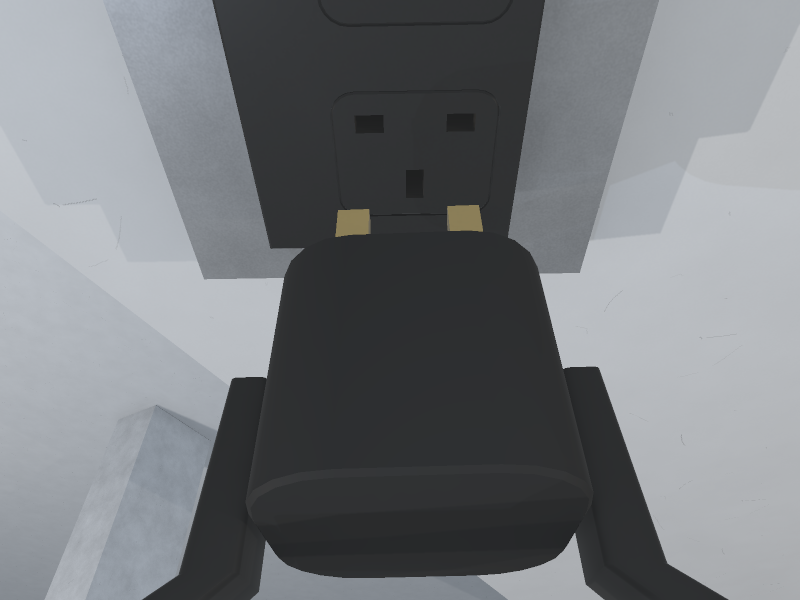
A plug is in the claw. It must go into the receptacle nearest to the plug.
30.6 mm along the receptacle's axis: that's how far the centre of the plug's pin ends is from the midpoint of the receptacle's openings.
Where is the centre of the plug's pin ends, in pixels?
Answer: [409, 247]

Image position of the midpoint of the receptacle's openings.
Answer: [414, 158]

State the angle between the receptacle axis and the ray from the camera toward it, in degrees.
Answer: 31 deg

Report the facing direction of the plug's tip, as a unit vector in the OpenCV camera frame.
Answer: [-0.01, -0.75, 0.66]

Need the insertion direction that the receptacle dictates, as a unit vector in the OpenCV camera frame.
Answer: [-0.01, -0.71, 0.71]

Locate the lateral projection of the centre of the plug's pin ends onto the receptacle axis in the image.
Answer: [418, 234]

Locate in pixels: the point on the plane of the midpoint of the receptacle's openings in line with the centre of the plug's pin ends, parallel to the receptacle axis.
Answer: [407, 171]

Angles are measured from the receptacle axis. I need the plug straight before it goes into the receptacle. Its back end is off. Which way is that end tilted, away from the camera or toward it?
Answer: Away from the camera.

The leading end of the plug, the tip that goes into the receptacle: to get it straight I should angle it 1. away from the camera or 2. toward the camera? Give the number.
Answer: 1

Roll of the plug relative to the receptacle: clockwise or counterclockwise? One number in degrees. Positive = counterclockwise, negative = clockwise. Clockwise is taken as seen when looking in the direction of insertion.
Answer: +1

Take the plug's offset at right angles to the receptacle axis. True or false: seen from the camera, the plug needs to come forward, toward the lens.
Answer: True

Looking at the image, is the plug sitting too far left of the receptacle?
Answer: Yes

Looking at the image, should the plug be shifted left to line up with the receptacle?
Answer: No

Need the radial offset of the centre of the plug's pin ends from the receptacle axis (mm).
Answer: 4 mm
